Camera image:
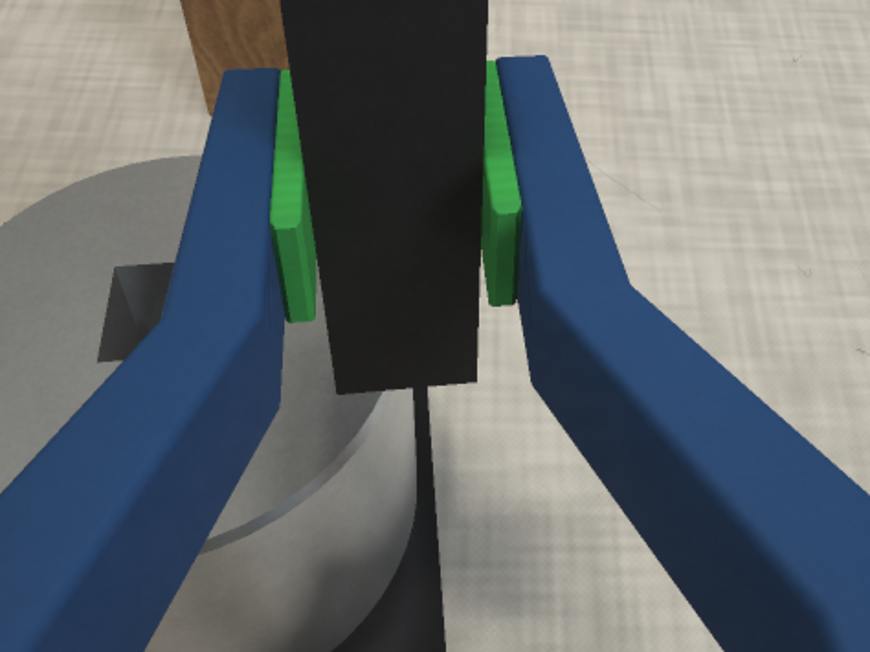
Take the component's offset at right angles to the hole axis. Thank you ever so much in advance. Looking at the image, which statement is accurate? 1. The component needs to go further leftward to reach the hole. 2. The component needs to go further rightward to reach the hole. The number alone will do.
1
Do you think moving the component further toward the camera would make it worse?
Yes
